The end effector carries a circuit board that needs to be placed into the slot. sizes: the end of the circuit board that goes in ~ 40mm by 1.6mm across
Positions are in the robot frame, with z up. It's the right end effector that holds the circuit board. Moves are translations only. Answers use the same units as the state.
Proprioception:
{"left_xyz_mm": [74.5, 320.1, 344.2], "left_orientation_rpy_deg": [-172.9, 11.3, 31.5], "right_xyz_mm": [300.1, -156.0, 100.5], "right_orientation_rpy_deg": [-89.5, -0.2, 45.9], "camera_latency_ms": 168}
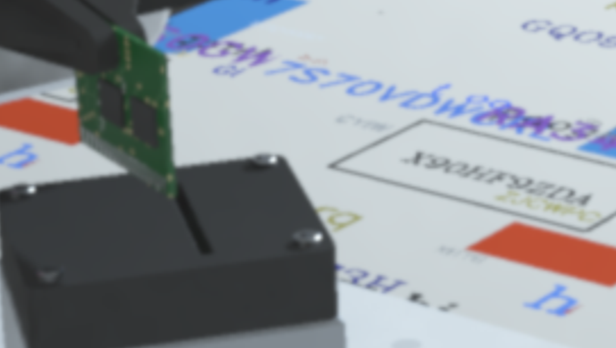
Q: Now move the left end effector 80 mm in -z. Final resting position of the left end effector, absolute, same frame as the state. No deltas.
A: [74.5, 320.1, 264.2]
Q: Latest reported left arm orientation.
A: [-172.9, 11.3, 31.5]
